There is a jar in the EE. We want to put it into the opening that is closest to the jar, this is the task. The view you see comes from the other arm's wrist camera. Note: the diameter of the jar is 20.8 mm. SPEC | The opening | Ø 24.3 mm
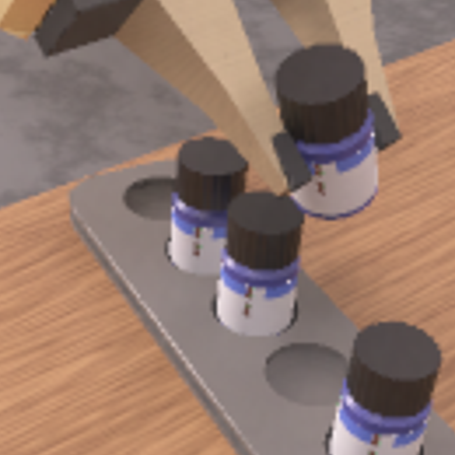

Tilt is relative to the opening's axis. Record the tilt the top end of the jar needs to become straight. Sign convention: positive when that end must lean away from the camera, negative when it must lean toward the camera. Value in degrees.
14.3°
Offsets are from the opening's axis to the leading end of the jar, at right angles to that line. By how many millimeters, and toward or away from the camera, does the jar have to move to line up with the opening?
16.5 mm toward the camera.
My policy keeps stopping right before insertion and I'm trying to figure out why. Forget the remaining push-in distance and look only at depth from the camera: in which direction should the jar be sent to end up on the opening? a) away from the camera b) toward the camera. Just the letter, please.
b
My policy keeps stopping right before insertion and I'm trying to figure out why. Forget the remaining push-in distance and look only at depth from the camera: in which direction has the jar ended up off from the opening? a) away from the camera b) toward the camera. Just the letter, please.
a
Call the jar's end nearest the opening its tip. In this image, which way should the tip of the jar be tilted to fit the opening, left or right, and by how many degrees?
Left, 12.0 degrees
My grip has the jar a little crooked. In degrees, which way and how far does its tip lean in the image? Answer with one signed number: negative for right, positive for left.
-12.0°
